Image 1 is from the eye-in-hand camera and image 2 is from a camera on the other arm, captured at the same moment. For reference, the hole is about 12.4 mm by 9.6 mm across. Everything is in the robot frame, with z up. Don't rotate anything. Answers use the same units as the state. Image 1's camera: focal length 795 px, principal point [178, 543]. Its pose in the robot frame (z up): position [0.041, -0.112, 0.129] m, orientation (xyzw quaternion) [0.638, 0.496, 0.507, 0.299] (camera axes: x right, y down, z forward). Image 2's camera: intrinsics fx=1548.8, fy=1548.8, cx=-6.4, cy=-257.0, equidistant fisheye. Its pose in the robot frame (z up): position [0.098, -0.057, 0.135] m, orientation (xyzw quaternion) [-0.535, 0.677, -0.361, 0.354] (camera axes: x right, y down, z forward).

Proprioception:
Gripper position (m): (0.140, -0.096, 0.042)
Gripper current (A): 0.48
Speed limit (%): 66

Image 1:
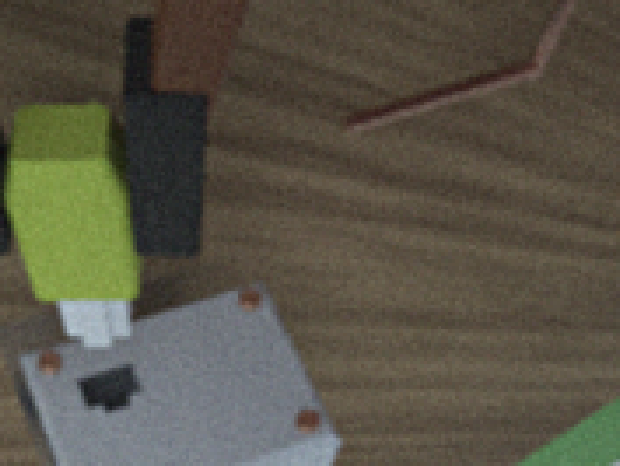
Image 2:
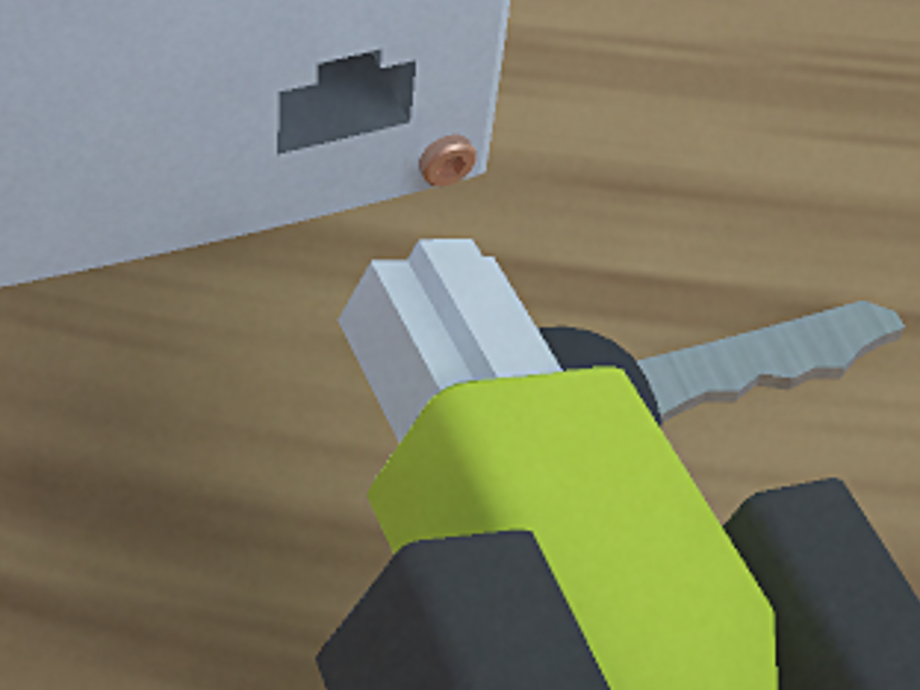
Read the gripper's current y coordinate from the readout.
-0.096 m
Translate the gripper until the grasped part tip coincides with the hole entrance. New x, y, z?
(0.158, -0.097, 0.045)
